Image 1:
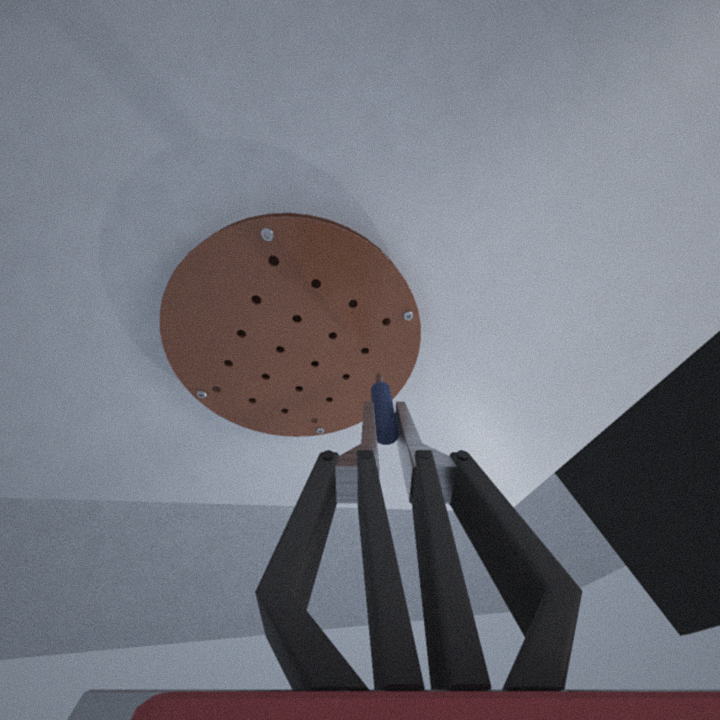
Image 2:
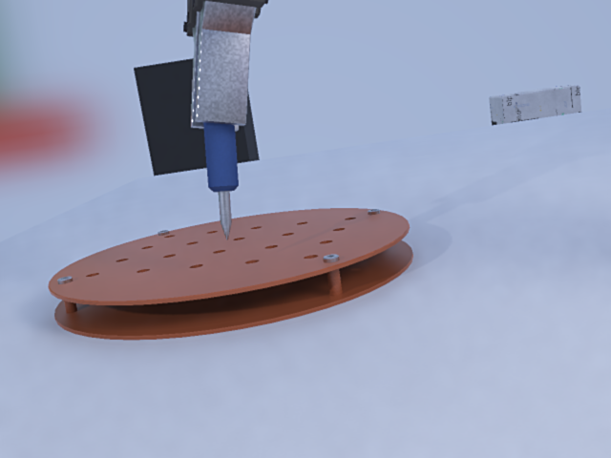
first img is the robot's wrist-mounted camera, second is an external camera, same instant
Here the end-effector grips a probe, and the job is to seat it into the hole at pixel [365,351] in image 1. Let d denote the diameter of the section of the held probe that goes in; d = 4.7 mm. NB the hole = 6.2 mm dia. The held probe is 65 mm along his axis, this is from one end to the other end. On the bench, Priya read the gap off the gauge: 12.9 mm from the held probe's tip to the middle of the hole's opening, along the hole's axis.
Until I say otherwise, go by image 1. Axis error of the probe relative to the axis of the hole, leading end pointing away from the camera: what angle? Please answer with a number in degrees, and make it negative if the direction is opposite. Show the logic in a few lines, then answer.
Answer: Leading end at (378,372)
50 mm back along its center line: (384,419)
If it were straight, that would be at (394,426)
The difference has a component of 8.6 px closer to the camera
At about 1.19 px/mm, that's 8.6 / 1.19 = 7.2 mm
Its back end leans asin(7.2 / 50) = 8° that way, so its leading end points farther from the camera
Answer: 8
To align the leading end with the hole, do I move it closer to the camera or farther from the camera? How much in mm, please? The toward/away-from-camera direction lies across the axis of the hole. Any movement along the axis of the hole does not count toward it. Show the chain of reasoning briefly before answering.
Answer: Image 1: leading end at (378,372), hole at (365,351)
Image 2: leading end at (227,239), hole at (252,261)
Let g be the gap along the axis, d the offset away from image 1's camera, and s the offset to the right in image 1
s ≈ 4.8 mm
In image 1 it looks 16.8 mm out along the axis: 0.57 g + 0.82 d - 0.02 s = 16.8
In image 2 it looks 10.6 mm out along the axis: 0.98 g - 0.09 d - 0.19 s = 10.6
Solving: g = 12.8 mm, d = 11.7 mm
Answer: Closer, 11.7 mm
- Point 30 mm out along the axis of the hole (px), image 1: (372,377)
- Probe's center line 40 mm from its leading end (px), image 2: (220,142)
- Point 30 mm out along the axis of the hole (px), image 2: (240,193)
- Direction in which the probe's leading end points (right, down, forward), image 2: [0.07, 1.00, 0.03]
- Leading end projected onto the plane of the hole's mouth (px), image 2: (232,269)
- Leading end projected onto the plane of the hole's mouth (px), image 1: (374,361)
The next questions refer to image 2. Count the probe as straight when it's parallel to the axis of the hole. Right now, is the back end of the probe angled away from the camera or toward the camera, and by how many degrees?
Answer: Away from the camera, 8 degrees
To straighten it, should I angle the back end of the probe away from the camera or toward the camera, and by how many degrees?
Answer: Toward the camera, 8 degrees
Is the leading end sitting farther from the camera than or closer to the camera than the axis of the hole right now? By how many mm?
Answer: Closer, 9.1 mm
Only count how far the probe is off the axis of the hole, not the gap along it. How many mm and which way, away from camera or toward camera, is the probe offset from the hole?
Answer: 9.1 mm toward the camera.
